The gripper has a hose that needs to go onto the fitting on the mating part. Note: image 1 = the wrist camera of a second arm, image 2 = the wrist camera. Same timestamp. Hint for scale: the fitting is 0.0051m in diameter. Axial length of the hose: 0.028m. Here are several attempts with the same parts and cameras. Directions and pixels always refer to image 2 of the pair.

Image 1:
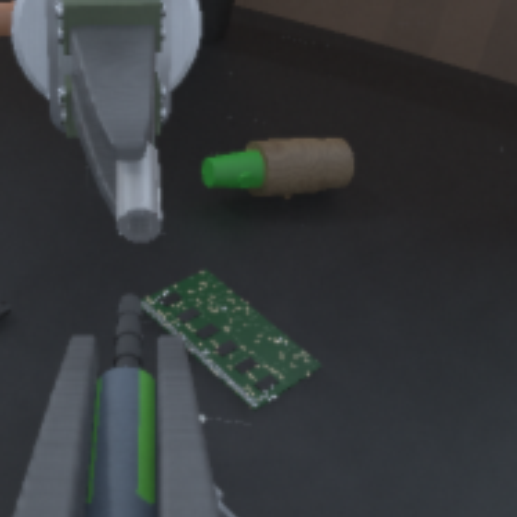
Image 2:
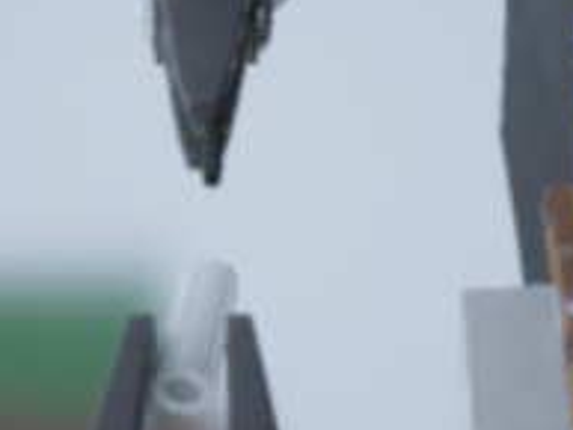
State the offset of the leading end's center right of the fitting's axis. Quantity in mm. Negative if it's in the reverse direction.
0.0
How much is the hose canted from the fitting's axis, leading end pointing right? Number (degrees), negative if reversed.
9
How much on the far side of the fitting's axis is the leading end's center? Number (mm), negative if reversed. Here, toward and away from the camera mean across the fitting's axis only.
1.3
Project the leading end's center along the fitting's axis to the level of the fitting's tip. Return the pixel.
(211, 185)

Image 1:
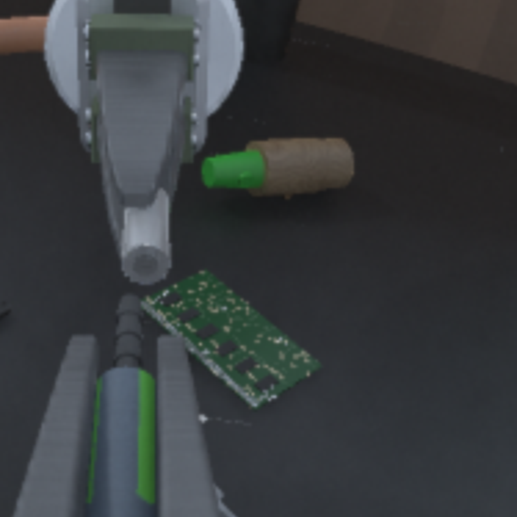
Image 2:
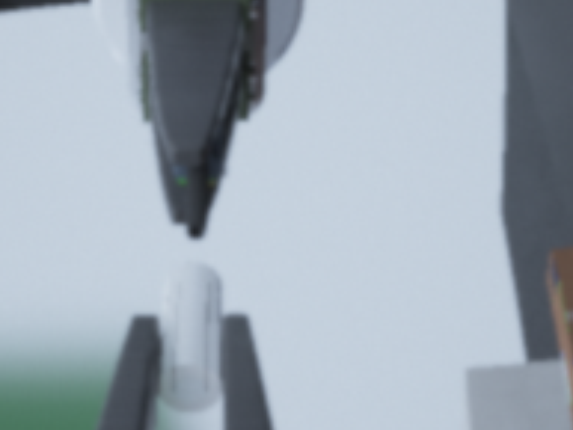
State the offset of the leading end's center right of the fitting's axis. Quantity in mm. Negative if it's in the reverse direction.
-0.1
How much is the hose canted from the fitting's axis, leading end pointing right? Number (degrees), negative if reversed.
0
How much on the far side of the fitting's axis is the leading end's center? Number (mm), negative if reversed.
2.8
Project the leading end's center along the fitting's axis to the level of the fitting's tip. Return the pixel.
(195, 244)

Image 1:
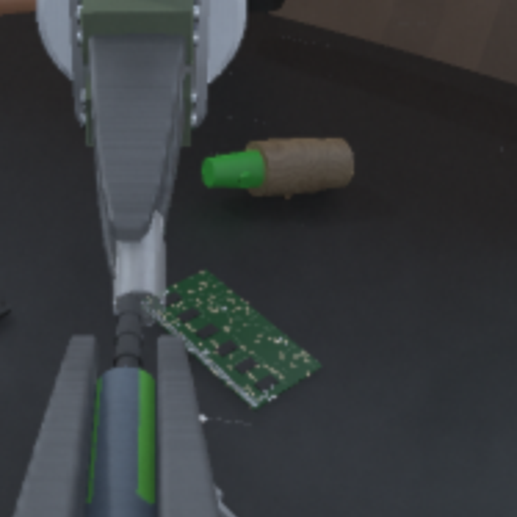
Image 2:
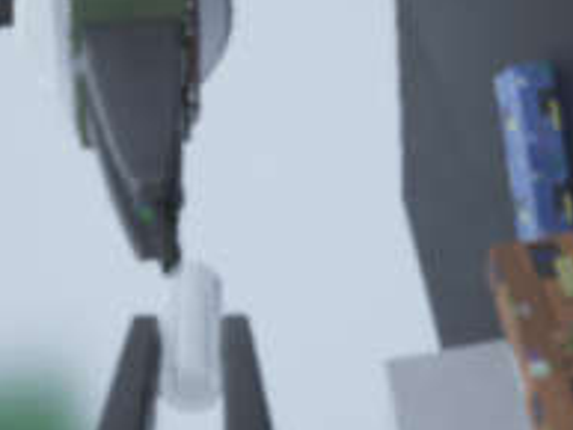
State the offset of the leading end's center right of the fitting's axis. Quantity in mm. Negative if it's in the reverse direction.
3.2
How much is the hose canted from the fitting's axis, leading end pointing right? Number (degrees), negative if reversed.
8
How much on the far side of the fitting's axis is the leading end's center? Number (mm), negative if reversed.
2.0
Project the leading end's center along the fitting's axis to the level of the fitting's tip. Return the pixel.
(191, 276)

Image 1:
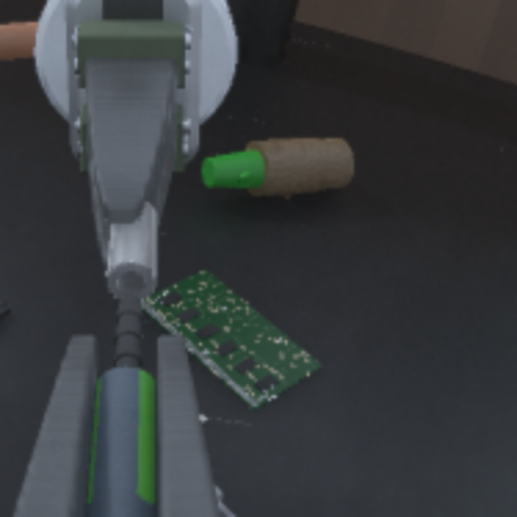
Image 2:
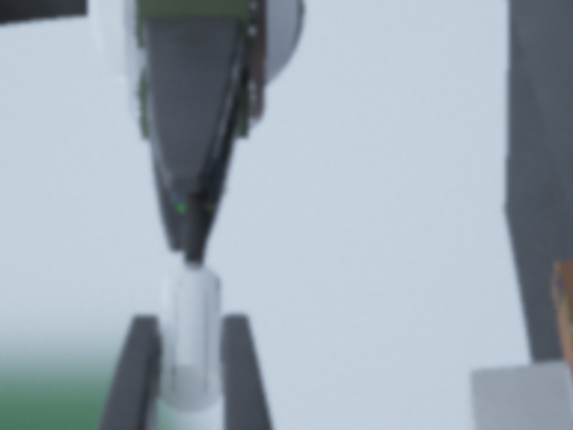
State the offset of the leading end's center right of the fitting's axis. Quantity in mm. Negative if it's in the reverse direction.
0.0
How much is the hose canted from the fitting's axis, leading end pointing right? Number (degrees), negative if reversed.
0
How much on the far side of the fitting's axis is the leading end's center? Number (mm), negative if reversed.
0.0
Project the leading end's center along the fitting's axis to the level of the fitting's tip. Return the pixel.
(193, 262)

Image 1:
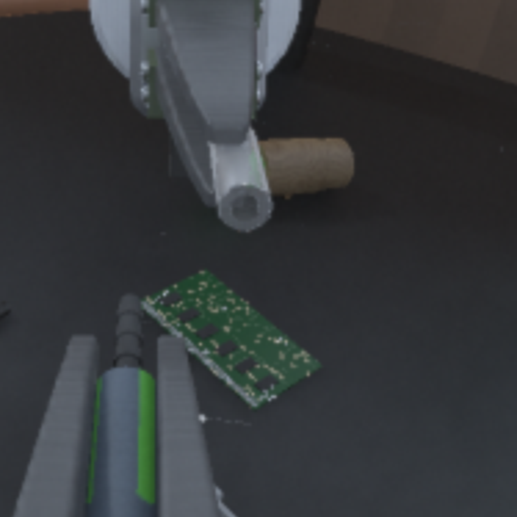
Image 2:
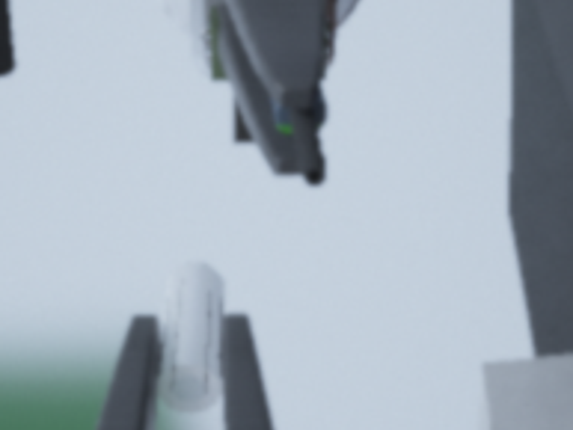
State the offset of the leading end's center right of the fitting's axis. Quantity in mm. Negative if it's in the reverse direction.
-21.9
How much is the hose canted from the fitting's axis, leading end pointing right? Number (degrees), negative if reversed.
1
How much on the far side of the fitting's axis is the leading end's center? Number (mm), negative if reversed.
19.5
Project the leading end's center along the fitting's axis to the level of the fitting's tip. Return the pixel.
(196, 282)
